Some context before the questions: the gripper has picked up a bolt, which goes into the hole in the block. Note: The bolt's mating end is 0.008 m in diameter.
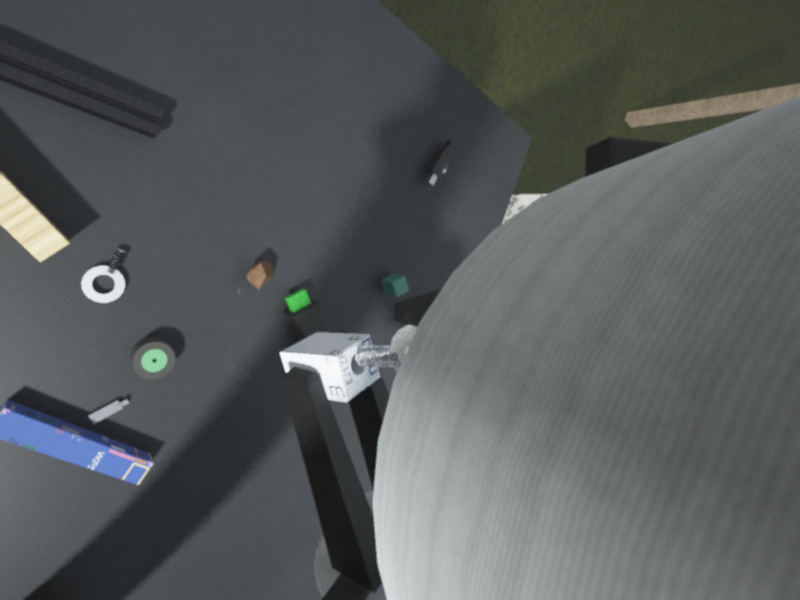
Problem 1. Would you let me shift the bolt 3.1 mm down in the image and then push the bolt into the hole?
Not yet. Swing the bolt's back end 3 degrees down in the image and 9 degrees closer to the camera, pivoting on its tip. Then make that move, and guide it straight in.
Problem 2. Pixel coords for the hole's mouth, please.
(358, 363)
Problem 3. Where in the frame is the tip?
(360, 355)
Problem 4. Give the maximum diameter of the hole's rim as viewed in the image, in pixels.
23 px
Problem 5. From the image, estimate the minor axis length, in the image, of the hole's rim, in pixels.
16 px
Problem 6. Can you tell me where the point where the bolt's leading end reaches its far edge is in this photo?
(366, 356)
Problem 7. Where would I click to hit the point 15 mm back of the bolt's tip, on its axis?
(393, 356)
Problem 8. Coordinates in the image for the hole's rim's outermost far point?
(366, 364)
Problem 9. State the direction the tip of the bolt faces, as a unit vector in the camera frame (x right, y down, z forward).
[-0.87, 0.04, 0.49]
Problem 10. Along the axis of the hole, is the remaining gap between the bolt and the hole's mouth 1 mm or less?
Yes
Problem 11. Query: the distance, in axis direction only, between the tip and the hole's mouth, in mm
0.7 mm
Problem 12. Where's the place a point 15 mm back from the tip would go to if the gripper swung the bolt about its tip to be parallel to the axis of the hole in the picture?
(390, 357)
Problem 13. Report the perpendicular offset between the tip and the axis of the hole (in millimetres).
3.1 mm
